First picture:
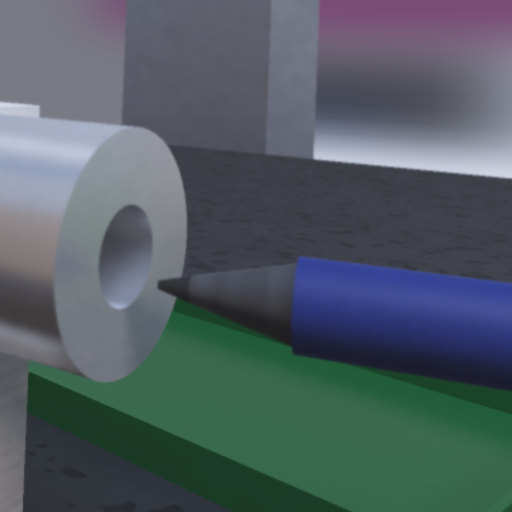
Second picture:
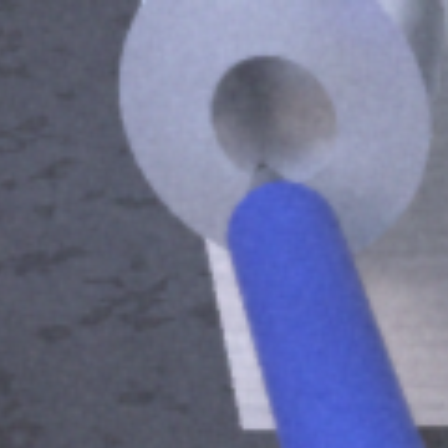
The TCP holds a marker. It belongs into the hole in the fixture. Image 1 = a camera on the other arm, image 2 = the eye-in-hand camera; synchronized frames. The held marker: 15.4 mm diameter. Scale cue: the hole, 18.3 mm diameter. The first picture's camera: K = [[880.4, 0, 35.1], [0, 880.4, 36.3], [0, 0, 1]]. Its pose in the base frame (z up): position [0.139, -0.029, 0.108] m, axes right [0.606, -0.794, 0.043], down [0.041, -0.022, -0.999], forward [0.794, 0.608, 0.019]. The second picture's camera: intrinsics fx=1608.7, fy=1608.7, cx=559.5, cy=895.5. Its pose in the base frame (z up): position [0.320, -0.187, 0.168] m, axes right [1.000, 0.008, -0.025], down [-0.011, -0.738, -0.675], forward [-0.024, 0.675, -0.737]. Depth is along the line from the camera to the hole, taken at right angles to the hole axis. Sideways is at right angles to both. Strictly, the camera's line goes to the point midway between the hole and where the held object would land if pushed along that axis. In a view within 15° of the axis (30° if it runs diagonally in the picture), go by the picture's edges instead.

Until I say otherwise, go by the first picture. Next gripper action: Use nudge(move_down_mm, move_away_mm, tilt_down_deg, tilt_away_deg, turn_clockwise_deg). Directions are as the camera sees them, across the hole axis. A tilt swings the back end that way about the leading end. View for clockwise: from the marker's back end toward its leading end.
nudge(-3.6, 0.5, 4, -15, 0)
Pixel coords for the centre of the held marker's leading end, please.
[158, 284]
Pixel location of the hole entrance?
[126, 256]
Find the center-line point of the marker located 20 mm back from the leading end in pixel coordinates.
[278, 302]
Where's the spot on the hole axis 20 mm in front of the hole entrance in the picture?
[231, 277]
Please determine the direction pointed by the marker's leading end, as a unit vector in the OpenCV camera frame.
[-0.93, -0.04, 0.38]
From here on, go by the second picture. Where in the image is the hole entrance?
[274, 122]
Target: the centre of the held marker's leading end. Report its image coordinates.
[261, 167]
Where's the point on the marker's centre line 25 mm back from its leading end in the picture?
[286, 246]
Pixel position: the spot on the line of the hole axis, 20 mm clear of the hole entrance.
[255, 182]
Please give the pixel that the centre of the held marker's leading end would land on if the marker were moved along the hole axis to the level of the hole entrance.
[268, 146]
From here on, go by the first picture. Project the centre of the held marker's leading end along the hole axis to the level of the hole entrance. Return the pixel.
[121, 276]
